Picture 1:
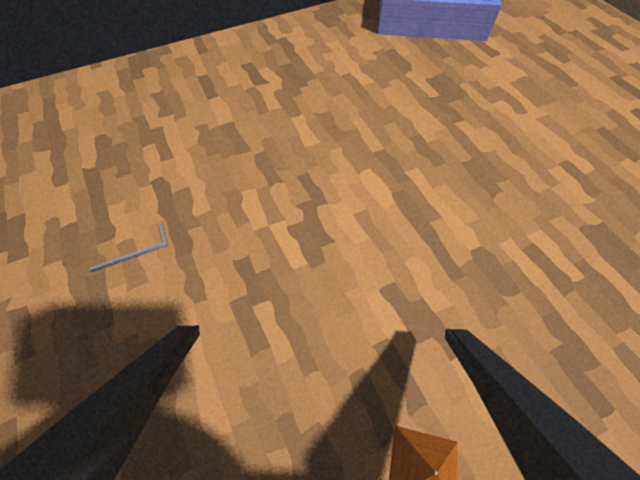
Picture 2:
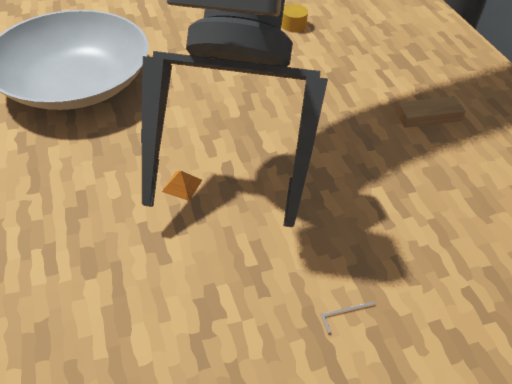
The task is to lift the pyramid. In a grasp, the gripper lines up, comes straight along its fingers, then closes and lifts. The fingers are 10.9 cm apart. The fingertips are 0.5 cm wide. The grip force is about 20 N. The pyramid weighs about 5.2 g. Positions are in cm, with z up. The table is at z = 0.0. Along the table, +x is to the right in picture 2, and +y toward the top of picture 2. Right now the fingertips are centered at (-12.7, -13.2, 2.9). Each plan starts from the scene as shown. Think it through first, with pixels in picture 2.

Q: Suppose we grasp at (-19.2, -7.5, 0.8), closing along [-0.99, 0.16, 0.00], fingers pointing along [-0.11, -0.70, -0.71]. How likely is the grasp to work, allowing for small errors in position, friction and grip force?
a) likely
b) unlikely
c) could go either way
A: Open fingertips: (93, 172) and (208, 188)
Their height above the table: 0.8 cm
Way in: clear.
The fingers overlap it by 1.3 cm from their tips.
They meet a corner or a slope.
That's too steep for friction to hold.
Answer: b

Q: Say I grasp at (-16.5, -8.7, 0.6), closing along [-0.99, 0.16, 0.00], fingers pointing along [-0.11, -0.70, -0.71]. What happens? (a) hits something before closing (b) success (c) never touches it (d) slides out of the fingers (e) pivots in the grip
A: Open fingertips: (121, 184) and (238, 201)
Their height above the table: 0.6 cm
Way in: clear.
The fingers overlap it by 2.1 cm from their tips.
They meet a corner or a slope.
That's too steep for friction to hold.
Answer: d
